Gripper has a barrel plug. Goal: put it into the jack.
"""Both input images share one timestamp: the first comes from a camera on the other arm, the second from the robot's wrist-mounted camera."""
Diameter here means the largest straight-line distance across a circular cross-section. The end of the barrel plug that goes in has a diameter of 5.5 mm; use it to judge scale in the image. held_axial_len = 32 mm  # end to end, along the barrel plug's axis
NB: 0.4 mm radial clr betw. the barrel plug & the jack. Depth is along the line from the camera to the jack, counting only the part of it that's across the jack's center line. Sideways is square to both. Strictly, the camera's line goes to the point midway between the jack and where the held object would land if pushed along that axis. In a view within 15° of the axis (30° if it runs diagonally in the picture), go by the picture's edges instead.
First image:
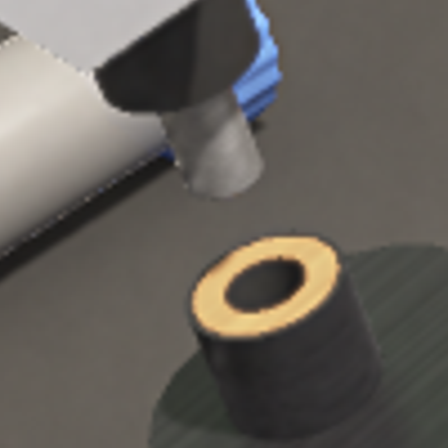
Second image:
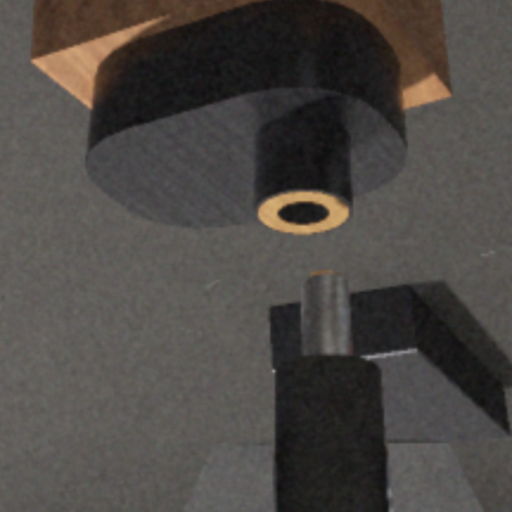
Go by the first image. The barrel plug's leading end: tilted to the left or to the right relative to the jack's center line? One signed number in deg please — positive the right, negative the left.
0

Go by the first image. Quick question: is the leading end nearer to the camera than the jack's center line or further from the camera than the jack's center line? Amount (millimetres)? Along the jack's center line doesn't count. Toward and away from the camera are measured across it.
2.2 mm further

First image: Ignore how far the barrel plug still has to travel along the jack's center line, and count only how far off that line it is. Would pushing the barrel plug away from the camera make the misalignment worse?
Yes

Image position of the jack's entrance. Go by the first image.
(265, 285)

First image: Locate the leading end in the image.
(228, 183)

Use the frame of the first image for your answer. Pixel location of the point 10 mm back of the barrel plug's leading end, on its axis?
(185, 74)

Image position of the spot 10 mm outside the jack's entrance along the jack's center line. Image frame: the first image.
(224, 179)

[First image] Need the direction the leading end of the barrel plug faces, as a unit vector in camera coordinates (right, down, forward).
[0.17, 0.82, 0.55]

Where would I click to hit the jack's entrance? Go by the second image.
(303, 213)

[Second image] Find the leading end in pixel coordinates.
(324, 277)

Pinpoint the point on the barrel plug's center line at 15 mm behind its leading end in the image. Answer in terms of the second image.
(328, 409)

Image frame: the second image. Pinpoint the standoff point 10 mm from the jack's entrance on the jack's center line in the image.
(305, 293)

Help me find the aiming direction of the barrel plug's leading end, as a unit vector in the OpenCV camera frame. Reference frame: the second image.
[-0.01, -0.81, 0.59]

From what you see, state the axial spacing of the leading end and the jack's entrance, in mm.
8.0

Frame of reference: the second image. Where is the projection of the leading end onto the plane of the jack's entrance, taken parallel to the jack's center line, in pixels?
(322, 213)

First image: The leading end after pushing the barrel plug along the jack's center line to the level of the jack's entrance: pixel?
(261, 267)
